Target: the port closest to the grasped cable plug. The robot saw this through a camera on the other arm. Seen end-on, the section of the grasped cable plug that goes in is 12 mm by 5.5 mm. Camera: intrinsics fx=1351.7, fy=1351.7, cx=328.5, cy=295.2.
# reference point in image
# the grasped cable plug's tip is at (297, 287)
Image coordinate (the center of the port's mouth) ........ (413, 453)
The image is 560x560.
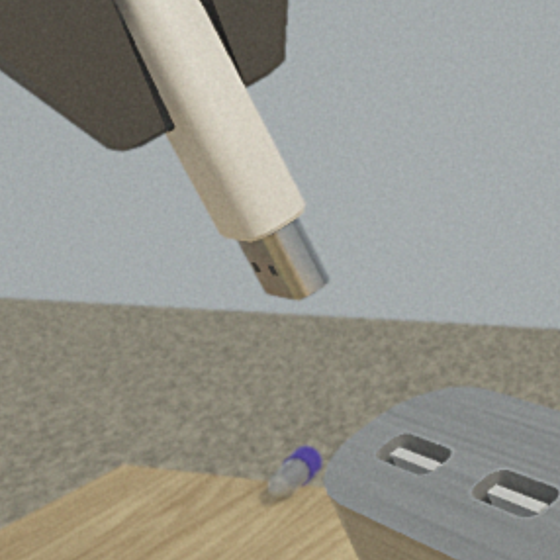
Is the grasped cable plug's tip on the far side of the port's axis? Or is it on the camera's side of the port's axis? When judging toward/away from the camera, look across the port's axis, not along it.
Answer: camera's side
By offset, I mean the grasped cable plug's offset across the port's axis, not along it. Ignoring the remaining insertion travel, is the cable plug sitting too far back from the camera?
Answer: No.
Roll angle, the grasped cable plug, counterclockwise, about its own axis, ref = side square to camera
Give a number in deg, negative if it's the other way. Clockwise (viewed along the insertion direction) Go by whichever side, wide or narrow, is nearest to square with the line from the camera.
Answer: +19
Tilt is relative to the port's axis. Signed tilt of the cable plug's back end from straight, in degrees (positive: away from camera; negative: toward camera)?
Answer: +5°
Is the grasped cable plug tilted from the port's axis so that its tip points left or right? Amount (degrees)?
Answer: 4° right
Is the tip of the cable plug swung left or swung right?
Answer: It's swung right.
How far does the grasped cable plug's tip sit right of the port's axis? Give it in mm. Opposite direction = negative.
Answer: -5.0
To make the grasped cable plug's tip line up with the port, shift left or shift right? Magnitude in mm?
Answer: 5.0 mm right
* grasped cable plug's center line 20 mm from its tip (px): (224, 148)
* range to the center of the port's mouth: 18.8 cm
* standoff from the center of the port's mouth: 30.8 mm
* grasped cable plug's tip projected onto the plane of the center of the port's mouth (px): (384, 480)
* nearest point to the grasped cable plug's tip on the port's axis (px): (329, 262)
